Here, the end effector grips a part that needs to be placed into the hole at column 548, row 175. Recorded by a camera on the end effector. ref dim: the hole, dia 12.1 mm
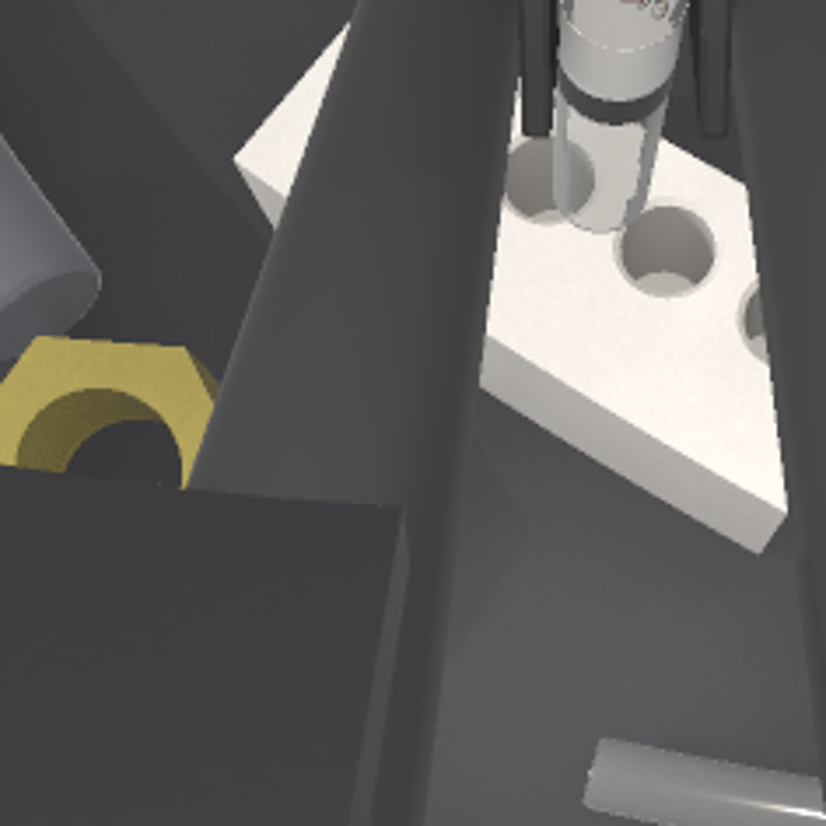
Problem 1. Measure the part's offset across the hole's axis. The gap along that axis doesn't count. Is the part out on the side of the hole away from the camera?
No

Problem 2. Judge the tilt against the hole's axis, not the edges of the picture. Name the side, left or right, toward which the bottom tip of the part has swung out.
left

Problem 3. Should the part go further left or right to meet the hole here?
left

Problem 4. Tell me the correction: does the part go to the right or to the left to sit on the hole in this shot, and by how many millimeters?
To the left, 6 millimeters

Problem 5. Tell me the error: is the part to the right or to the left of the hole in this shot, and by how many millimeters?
To the right, 6 millimeters
